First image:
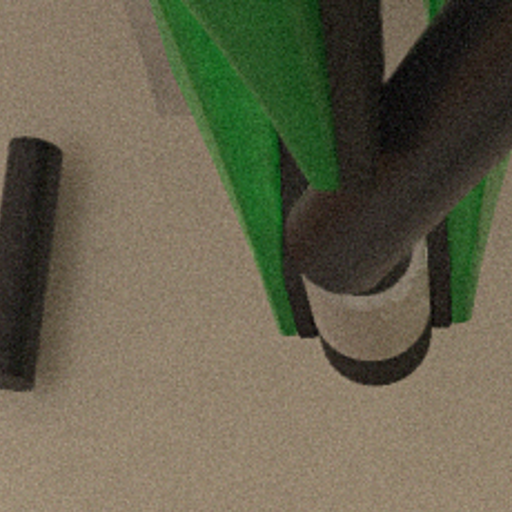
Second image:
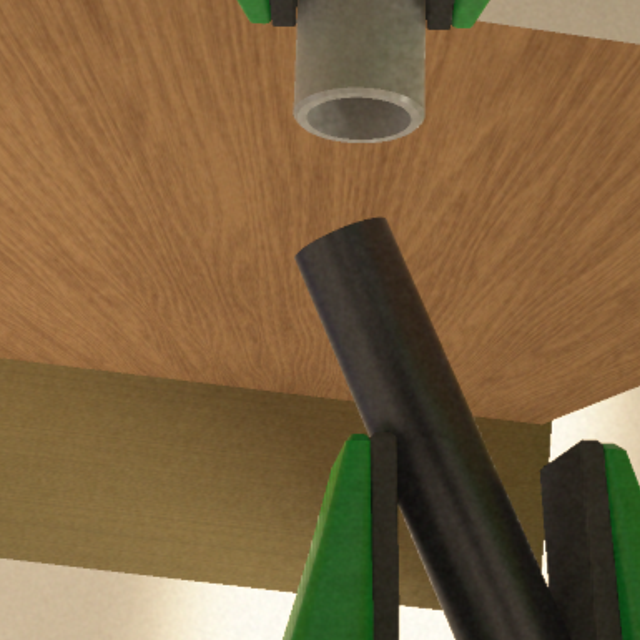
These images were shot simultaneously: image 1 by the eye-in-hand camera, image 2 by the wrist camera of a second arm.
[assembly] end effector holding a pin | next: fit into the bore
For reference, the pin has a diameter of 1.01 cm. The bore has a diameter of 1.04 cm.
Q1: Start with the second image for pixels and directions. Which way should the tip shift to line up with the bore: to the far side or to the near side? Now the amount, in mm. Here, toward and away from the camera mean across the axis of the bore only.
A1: near side, 4.6 mm
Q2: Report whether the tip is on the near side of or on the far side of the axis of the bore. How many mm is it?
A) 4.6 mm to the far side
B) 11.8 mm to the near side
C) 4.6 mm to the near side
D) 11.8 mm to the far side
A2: A
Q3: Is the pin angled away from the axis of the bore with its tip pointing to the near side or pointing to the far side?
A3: near side
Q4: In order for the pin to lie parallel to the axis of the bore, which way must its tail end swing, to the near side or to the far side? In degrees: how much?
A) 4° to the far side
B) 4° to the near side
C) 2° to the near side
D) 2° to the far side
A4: B
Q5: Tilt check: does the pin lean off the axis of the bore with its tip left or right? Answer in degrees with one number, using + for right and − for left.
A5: -24
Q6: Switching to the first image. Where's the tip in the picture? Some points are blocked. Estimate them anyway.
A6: [338, 241]
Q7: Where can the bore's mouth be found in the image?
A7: [361, 247]
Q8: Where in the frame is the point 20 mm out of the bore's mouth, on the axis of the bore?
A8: [344, 144]
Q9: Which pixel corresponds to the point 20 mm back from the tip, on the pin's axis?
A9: [423, 143]
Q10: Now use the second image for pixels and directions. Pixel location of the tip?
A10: [340, 239]
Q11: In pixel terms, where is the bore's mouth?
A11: [358, 119]
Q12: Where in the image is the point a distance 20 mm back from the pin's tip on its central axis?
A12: [419, 423]
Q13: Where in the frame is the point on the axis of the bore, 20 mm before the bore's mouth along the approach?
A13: [354, 316]
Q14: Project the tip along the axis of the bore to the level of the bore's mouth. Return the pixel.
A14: [343, 137]
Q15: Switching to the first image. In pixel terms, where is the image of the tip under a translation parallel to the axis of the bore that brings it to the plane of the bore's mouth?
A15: [349, 291]
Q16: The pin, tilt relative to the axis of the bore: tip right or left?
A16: left
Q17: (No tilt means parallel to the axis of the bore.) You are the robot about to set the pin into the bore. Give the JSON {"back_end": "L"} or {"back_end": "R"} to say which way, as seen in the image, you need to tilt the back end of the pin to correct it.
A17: {"back_end": "L"}
